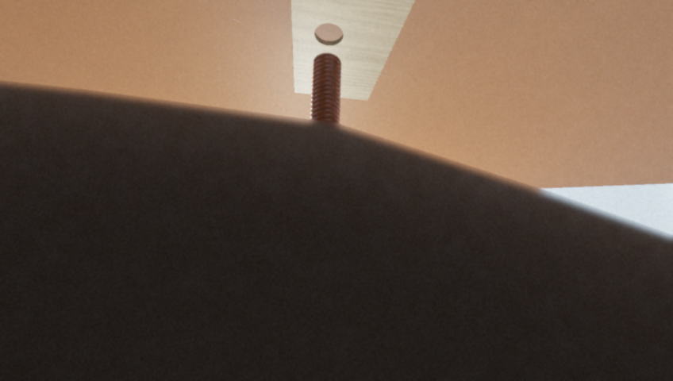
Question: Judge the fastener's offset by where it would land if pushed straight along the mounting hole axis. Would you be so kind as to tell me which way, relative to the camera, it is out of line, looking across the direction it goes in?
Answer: Toward the camera
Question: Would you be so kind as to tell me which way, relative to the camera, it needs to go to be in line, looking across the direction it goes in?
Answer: Away from the camera
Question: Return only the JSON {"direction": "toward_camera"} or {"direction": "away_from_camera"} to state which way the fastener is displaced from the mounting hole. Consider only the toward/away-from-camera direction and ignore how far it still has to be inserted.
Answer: {"direction": "toward_camera"}
